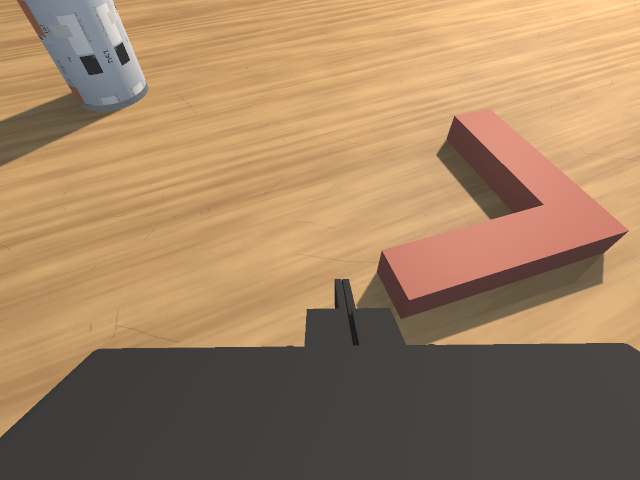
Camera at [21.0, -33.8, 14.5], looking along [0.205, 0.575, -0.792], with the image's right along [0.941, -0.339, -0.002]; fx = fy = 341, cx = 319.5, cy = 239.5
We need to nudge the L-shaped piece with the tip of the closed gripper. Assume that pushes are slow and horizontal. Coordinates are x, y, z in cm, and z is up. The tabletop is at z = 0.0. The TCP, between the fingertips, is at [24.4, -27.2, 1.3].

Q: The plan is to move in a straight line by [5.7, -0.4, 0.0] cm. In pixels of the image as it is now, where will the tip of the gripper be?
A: [458, 261]

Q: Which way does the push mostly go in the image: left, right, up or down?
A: right

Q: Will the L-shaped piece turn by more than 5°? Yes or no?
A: Yes
